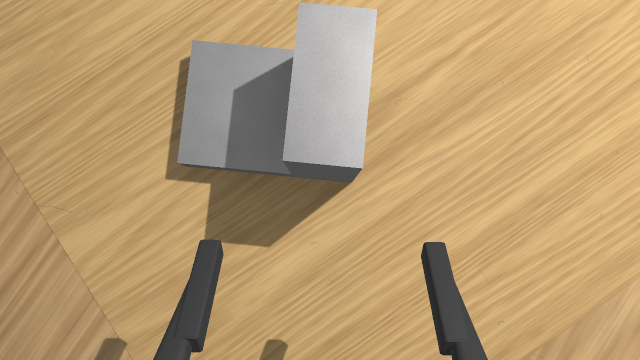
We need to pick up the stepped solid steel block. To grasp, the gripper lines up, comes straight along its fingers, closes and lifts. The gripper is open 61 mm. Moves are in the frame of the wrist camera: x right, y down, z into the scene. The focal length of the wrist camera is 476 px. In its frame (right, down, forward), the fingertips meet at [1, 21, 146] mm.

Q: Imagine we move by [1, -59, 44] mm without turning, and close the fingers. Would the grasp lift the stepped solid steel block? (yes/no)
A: yes

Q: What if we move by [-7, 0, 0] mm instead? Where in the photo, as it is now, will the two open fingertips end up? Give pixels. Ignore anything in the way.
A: [198, 247] and [397, 249]
